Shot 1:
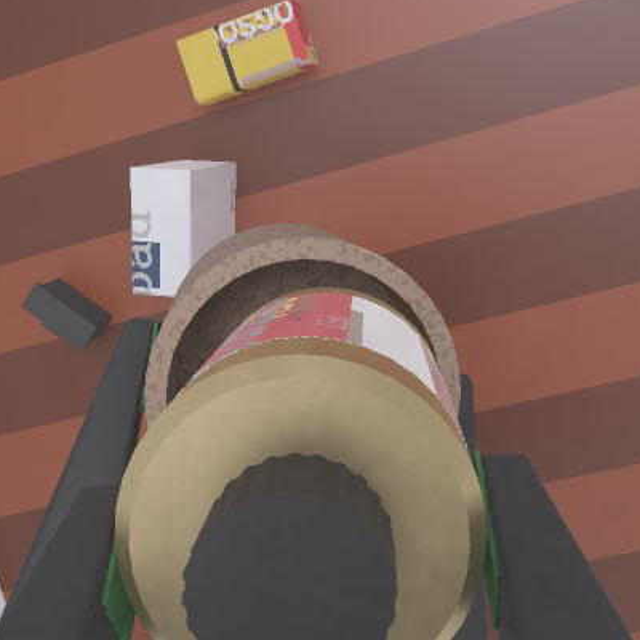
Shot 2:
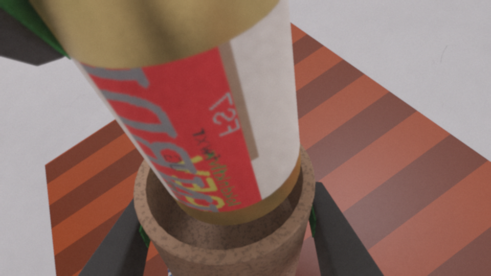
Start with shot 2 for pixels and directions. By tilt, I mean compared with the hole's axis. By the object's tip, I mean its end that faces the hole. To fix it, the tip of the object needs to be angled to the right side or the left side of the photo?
It needs to be angled to the left side.

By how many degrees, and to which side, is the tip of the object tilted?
9° to the right

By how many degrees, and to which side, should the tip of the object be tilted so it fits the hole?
9° to the left

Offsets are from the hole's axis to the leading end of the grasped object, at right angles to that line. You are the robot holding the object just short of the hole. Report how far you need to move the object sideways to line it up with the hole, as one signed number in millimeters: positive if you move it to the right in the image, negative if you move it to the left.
-3.3 mm

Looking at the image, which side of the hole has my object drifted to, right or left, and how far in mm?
Right, 3.3 mm

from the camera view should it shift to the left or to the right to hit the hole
to the left
